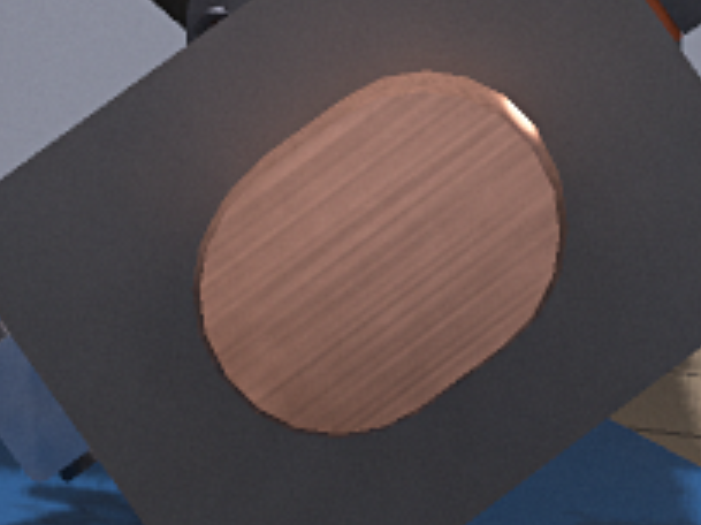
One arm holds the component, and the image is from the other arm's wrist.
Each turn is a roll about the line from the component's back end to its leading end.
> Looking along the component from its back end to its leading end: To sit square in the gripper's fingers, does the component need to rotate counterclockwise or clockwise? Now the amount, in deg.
0°
